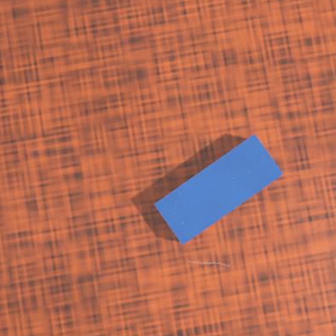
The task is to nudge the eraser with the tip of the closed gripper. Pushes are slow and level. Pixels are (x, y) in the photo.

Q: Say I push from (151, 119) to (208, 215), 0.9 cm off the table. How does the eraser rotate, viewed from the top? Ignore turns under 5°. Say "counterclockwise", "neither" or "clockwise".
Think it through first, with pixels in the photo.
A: In the photo, it goes mostly down.
The center of mass is at (219, 190).
The push's line passes left of the center of mass.
Pushing down, left of the center of mass, turns it counterclockwise.
Answer: counterclockwise
